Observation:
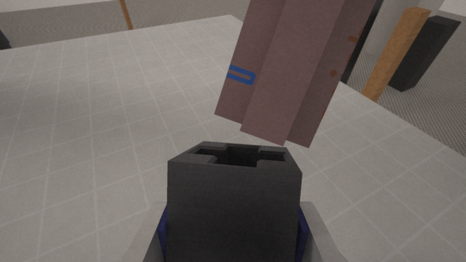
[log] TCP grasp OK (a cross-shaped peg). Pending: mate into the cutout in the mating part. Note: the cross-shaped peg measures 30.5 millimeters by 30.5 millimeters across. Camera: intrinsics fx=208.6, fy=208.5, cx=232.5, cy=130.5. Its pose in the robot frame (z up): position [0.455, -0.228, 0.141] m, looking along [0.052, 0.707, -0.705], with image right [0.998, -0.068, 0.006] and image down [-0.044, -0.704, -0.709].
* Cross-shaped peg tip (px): (260, 127)

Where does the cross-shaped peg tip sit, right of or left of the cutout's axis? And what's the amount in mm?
Right, 6.6 mm

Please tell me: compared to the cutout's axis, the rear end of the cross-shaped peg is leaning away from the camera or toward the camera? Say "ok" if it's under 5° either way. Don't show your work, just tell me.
Toward

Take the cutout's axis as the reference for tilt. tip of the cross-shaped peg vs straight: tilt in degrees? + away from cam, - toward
+7°

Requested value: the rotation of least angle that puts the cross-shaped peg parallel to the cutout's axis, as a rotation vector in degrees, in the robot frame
[-9, -12, 10]

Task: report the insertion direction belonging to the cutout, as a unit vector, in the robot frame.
[-0.09, -0.61, -0.78]
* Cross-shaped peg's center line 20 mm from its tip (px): (283, 67)
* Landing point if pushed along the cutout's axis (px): (258, 154)

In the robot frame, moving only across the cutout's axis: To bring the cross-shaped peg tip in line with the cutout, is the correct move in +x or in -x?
-x

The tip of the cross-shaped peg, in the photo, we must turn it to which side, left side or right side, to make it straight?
right

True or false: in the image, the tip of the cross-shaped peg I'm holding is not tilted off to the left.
False

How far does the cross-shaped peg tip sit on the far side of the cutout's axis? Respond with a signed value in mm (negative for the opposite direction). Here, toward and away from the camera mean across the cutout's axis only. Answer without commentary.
-1.5
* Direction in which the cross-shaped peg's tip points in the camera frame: [-0.32, 0.92, 0.24]
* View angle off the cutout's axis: 78°

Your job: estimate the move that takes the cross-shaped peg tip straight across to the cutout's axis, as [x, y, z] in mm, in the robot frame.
[-6.3, 2.3, -1.0]
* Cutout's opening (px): (239, 152)

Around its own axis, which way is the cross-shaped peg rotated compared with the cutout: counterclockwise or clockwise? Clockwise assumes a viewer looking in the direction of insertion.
Counterclockwise
